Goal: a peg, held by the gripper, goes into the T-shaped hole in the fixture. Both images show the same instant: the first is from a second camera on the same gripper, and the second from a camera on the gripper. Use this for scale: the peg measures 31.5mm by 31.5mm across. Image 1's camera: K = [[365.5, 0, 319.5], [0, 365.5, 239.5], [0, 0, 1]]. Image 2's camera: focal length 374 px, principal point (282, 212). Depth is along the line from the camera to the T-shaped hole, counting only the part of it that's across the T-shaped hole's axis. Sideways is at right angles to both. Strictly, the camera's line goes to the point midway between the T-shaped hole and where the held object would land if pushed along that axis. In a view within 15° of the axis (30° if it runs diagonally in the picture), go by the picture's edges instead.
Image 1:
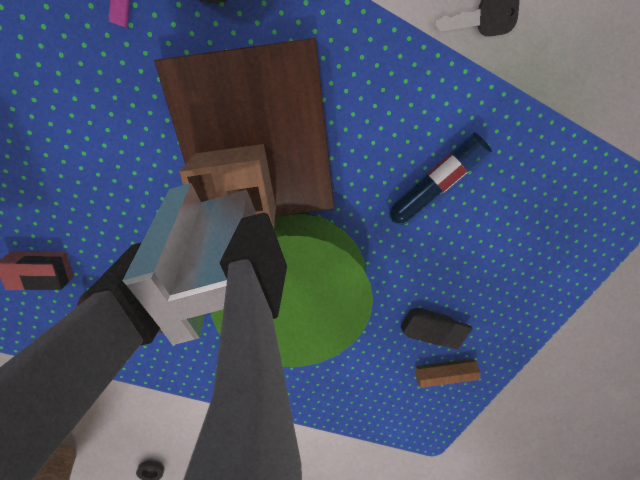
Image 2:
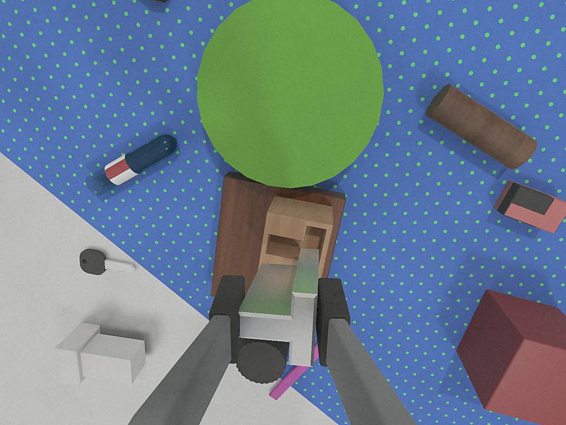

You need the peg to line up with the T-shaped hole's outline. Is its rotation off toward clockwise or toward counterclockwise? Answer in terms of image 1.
It's off toward counterclockwise.

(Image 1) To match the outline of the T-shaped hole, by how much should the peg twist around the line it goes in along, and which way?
Clockwise, 8°.

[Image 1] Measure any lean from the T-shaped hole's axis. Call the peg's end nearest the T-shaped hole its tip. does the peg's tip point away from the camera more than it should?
no

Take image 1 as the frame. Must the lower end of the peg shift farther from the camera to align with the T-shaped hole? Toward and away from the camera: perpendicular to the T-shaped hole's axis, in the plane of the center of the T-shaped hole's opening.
yes

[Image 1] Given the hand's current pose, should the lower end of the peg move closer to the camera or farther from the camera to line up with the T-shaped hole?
farther

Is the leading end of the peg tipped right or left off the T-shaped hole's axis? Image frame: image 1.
left

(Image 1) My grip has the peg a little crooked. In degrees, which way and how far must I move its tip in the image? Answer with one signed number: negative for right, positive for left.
-5°
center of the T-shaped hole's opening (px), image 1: (228, 203)
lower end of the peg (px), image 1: (218, 208)
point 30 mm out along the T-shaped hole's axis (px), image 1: (218, 228)
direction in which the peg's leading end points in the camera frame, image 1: [-0.10, -0.57, 0.82]
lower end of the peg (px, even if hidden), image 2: (289, 273)
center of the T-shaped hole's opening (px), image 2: (294, 249)
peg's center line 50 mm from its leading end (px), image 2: (279, 314)
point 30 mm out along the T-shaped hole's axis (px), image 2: (289, 272)
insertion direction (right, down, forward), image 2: [0.11, -0.32, 0.94]
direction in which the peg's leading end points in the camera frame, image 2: [0.10, -0.19, 0.98]
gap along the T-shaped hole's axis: 20.6 mm
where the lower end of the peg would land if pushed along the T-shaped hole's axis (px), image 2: (292, 257)
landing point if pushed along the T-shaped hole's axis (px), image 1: (225, 192)
